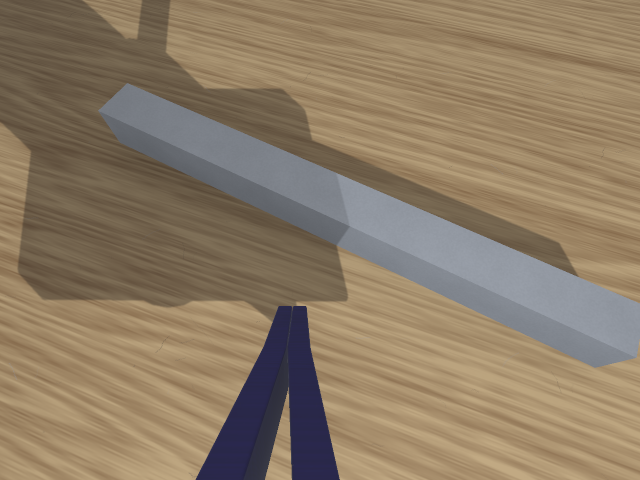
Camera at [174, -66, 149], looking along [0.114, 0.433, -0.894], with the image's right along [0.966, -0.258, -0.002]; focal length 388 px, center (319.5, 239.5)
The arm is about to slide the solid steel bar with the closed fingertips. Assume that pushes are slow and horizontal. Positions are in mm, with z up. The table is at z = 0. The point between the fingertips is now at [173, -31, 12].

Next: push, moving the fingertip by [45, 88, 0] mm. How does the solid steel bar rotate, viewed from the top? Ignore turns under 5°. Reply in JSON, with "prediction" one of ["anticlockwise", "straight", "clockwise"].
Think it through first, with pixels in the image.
The push goes from [292, 326] to [344, 120].
In the image, it goes mostly up.
The center of mass is at [334, 209].
The push's line passes left of the center of mass.
Pushing up, left of the center of mass, turns it clockwise.
Answer: {"prediction": "clockwise"}

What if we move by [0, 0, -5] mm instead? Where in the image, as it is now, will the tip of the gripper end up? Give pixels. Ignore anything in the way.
[293, 330]

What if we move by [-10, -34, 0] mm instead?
[287, 439]
